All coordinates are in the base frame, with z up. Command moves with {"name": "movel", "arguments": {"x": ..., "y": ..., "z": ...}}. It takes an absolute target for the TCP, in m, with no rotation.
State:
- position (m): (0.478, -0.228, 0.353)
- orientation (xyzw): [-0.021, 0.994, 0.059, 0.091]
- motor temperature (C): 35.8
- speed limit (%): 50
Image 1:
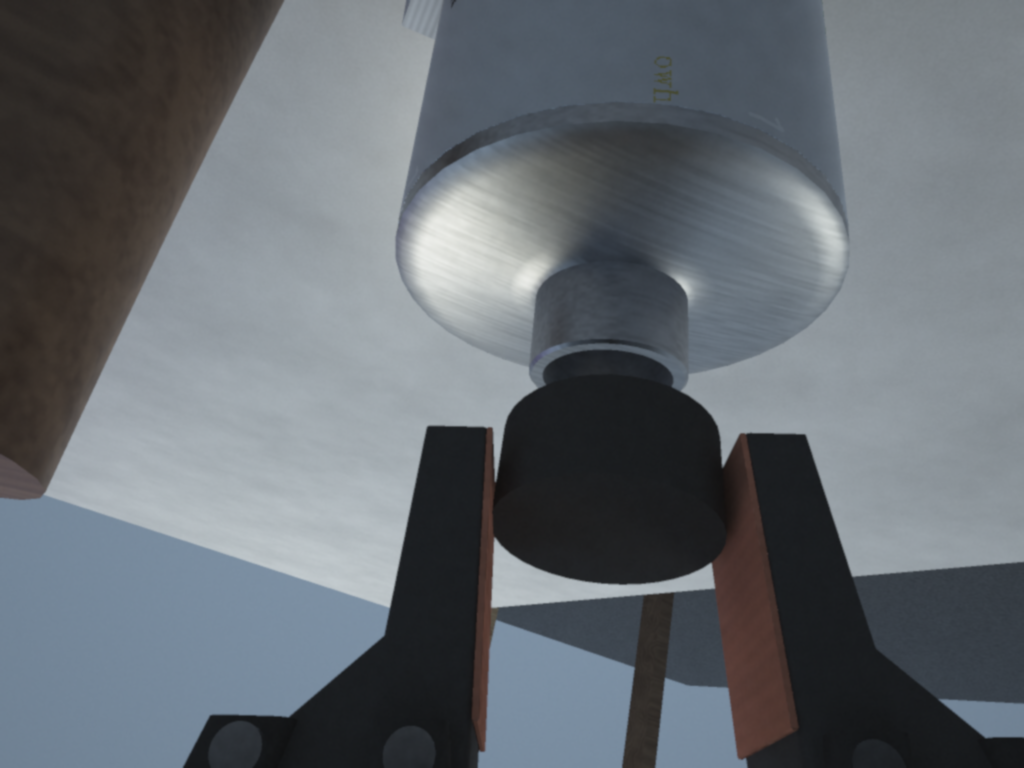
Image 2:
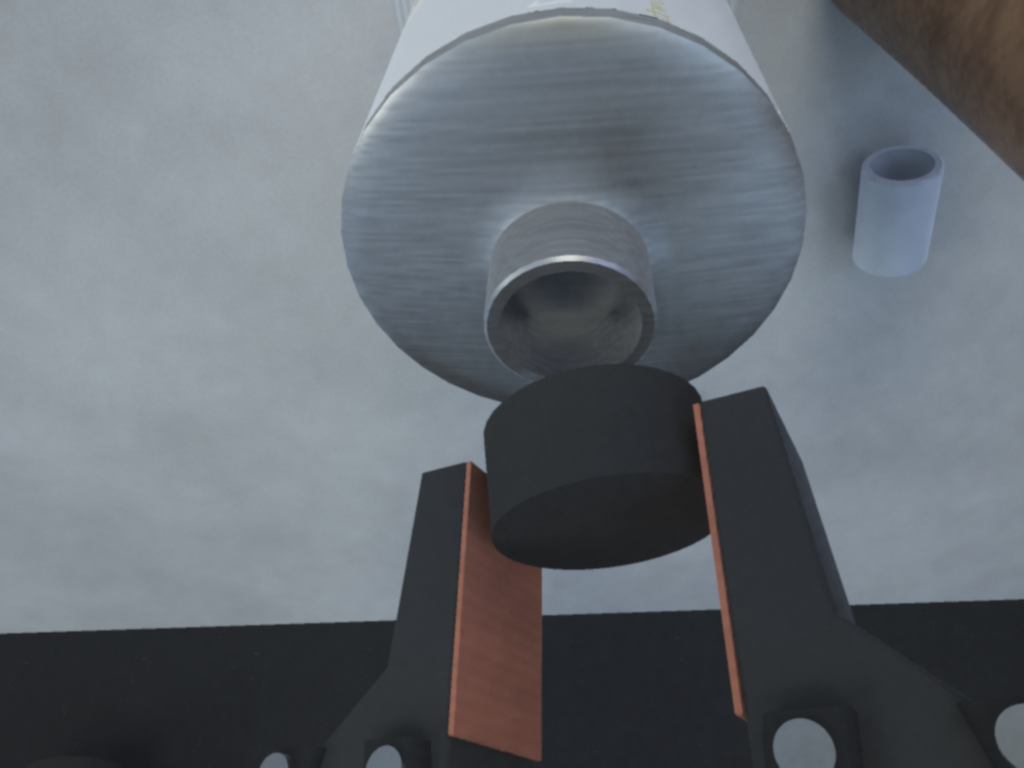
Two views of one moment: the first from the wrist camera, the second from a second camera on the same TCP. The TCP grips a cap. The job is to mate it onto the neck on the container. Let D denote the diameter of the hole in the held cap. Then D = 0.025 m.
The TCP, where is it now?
(0.478, -0.228, 0.353)

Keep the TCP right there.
{"name": "movel", "arguments": {"x": 0.478, "y": -0.228, "z": 0.353}}

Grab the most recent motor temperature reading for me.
35.8 C
